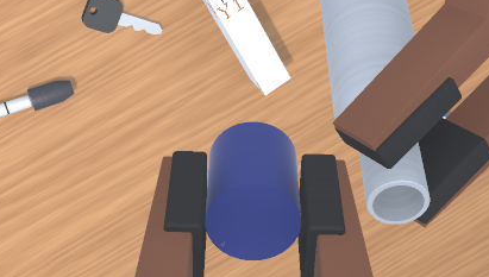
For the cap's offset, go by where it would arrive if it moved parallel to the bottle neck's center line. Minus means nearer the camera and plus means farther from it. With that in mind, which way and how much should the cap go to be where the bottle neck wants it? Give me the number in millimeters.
+20.5 mm
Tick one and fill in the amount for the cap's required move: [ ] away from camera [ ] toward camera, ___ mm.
Away from camera, 20.5 mm
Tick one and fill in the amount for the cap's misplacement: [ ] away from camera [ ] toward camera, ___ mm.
Toward camera, 20.5 mm
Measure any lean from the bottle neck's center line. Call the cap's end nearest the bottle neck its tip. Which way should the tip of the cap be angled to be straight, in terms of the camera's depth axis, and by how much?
Toward the camera, 10°
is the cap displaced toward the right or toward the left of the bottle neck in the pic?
toward the left
